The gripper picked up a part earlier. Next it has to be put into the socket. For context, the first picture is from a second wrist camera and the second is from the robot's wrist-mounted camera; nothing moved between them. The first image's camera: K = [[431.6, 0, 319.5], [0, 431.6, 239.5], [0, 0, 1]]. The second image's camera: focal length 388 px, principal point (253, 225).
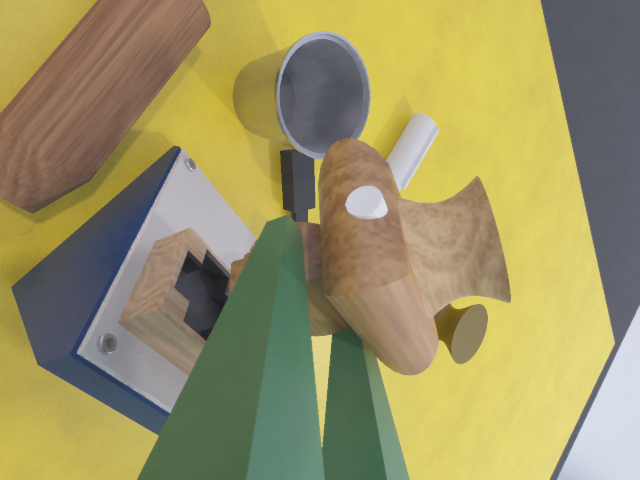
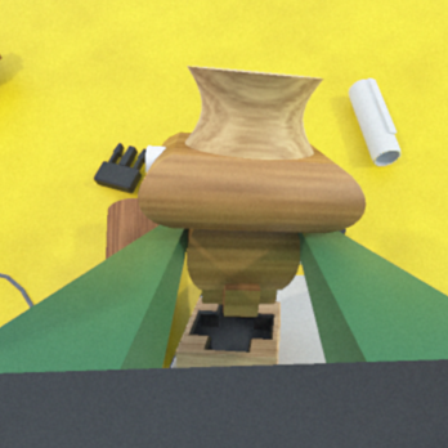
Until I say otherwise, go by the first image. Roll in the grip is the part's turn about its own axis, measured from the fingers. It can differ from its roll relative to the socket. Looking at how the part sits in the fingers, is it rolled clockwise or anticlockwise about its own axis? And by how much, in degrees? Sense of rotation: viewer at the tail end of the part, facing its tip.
anticlockwise, 5°
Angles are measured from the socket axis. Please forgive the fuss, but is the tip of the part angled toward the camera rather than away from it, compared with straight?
Yes
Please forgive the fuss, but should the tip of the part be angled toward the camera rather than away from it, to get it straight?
No
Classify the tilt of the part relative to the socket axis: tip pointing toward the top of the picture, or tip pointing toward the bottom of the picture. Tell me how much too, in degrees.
up, 4°
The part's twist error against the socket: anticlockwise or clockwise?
The twist error is anticlockwise.
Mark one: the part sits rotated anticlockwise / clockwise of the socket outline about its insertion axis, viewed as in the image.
anticlockwise
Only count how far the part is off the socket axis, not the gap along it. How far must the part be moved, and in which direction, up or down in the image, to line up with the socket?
4 mm up
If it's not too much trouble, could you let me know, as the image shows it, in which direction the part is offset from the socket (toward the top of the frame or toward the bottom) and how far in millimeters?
Toward the bottom of the frame, 4 mm
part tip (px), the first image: (249, 296)
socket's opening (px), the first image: (211, 296)
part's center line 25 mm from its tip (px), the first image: (325, 278)
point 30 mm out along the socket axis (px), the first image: (292, 270)
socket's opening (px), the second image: (233, 324)
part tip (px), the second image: (237, 295)
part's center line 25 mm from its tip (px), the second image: (243, 229)
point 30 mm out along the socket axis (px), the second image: (230, 249)
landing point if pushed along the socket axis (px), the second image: (238, 329)
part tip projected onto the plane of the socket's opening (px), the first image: (213, 307)
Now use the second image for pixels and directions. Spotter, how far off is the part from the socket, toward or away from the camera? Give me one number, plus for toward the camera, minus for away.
+3 mm
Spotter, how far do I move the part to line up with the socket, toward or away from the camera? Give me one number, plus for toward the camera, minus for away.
-3 mm
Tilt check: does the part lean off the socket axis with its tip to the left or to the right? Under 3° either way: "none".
left
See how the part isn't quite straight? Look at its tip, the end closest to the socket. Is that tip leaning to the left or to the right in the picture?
Left
